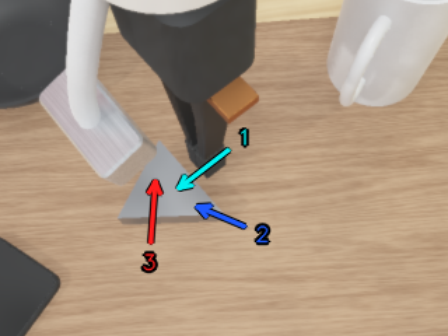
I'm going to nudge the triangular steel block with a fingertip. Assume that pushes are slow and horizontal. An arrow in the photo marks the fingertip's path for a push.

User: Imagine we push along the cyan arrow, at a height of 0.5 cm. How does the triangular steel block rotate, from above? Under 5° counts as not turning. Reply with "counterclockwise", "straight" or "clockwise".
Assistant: straight

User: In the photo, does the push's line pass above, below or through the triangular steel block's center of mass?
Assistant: Through it

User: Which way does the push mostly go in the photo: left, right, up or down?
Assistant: left

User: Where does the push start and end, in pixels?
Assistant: From [228, 150] to [179, 187]
